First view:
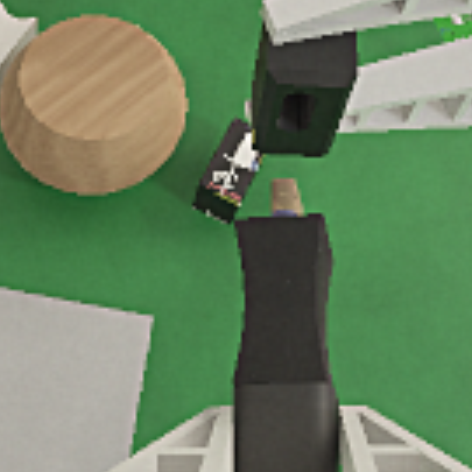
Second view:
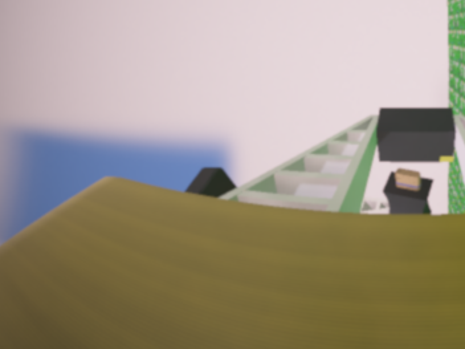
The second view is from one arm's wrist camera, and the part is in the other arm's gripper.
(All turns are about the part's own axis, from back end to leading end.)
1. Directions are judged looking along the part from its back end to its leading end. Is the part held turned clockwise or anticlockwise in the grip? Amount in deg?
7 degrees anticlockwise
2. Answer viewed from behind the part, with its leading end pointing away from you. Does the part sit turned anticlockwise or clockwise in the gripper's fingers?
Anticlockwise
